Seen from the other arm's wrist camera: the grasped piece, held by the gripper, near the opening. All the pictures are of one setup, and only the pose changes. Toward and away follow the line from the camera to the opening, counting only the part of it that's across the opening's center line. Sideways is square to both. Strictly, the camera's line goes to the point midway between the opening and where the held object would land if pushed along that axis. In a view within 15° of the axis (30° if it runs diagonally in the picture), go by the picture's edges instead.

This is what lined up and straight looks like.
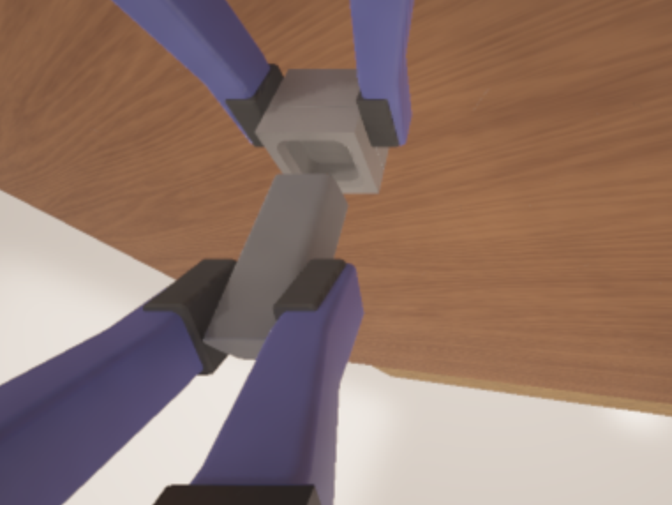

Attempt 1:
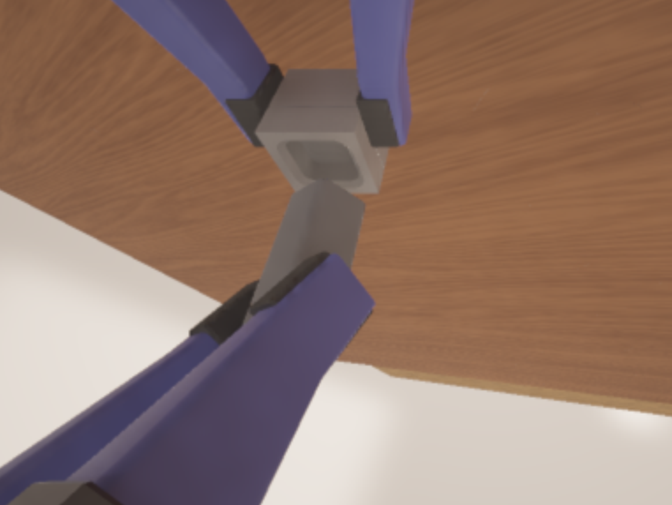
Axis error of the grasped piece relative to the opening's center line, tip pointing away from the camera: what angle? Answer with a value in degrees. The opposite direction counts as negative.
0
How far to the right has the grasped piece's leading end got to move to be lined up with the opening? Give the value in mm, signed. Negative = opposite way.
-4.9
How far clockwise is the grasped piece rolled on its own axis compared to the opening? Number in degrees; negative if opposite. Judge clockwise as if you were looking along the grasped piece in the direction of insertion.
-33
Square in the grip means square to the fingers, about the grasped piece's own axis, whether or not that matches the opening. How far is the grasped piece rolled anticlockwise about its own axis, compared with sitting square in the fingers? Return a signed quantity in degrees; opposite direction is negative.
0
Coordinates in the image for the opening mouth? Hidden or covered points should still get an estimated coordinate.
[322, 166]

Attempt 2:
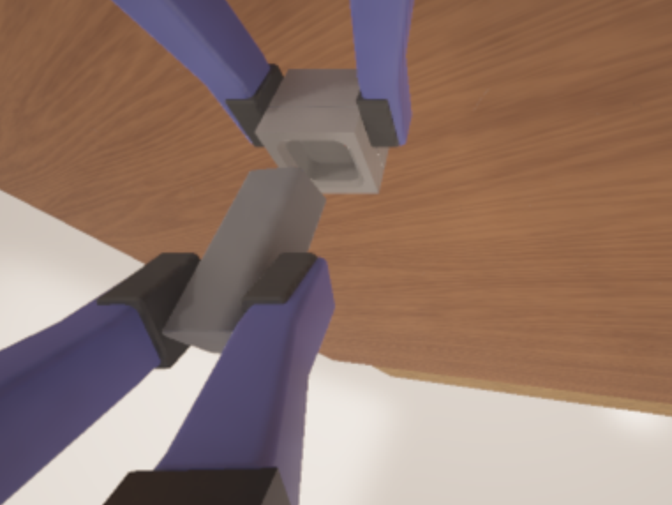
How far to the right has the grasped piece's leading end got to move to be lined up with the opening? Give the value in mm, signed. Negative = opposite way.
+6.4
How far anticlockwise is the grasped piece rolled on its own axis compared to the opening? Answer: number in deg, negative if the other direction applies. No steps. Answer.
+8
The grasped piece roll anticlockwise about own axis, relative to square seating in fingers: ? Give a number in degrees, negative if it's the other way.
+11
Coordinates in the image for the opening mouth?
[322, 166]

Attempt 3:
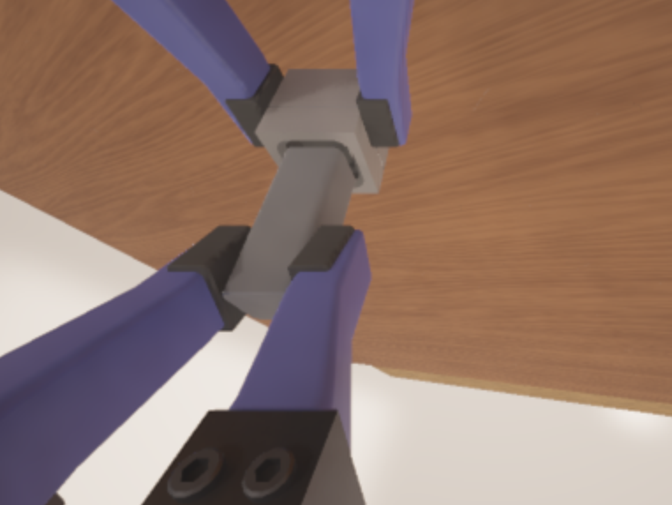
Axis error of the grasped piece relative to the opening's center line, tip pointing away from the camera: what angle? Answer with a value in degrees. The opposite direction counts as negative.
0
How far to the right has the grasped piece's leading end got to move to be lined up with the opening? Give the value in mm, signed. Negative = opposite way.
0.0
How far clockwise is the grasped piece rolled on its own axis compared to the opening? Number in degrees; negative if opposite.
0
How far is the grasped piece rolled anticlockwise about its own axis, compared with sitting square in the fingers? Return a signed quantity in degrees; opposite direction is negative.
0
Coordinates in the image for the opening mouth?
[322, 166]
